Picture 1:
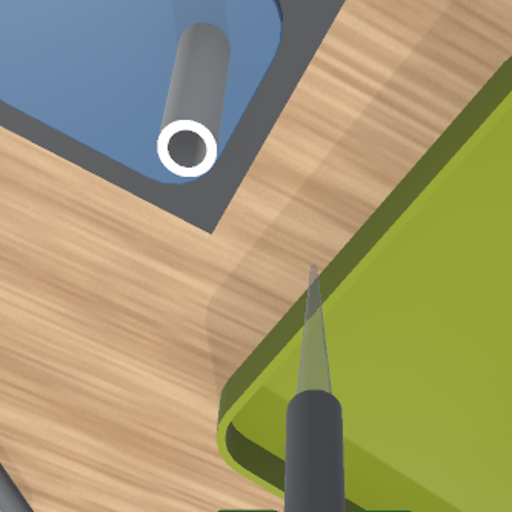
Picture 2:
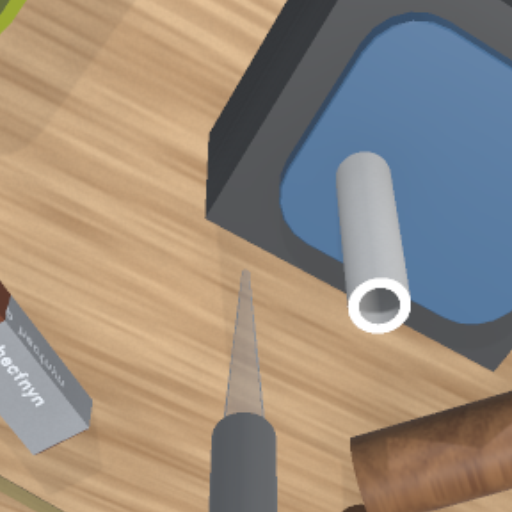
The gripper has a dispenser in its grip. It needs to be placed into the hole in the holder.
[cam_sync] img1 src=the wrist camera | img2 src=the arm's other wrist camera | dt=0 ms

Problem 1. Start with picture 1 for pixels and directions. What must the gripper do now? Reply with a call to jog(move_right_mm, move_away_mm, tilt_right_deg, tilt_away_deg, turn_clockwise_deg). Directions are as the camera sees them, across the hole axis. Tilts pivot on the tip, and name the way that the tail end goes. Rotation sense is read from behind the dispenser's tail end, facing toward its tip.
jog(-23.8, -12.1, 0, 0, 0)
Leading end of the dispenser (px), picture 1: (313, 267)
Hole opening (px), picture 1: (187, 148)
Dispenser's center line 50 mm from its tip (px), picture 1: (314, 440)
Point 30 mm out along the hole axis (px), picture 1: (172, 230)
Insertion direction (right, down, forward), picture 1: [-0.01, -0.68, 0.73]
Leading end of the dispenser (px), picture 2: (245, 272)
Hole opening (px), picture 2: (379, 306)
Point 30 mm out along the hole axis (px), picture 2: (392, 408)
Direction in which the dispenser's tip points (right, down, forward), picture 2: [0.00, -0.68, 0.74]
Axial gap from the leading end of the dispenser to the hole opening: 15 mm
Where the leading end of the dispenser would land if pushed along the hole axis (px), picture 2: (245, 224)
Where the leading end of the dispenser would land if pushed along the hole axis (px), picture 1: (313, 225)
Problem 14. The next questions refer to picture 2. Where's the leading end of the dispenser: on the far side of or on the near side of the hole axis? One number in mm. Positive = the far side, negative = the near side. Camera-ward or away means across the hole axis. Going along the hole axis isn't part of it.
-17
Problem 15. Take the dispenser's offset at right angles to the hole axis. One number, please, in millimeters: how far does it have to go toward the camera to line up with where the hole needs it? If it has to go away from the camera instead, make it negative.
-17 mm
